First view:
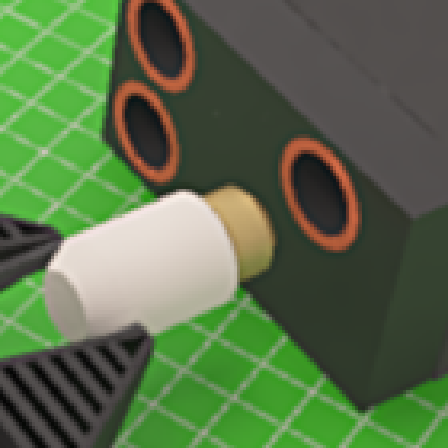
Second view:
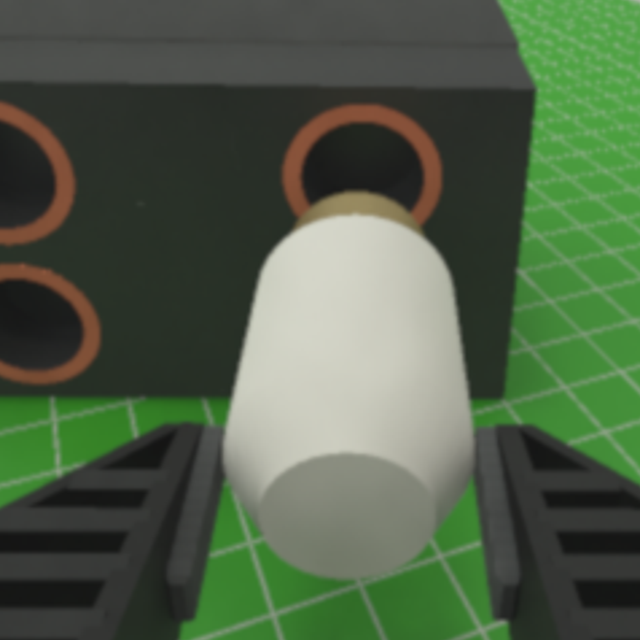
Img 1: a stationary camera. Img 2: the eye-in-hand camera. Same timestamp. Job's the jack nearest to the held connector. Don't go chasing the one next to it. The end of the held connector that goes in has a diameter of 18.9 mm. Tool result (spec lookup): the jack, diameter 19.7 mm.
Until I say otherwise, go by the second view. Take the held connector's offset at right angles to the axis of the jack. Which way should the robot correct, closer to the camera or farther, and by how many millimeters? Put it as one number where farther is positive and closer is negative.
-1.7 mm
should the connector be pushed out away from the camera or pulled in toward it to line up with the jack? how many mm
pulled in toward the camera, 1.7 mm
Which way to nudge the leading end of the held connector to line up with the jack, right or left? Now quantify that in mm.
0.4 mm right
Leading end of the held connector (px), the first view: [253, 225]
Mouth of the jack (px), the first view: [319, 194]
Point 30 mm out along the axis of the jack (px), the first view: [207, 242]
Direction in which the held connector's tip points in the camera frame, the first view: [0.84, -0.30, 0.45]
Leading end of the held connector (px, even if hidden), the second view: [357, 243]
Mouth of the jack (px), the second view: [362, 179]
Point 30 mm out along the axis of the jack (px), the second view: [359, 284]
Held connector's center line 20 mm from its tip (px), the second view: [354, 329]
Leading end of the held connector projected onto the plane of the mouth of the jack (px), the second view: [359, 188]
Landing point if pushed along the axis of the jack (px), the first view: [316, 198]
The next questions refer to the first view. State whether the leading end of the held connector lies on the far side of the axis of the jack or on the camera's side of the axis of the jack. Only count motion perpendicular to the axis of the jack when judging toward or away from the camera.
Far side
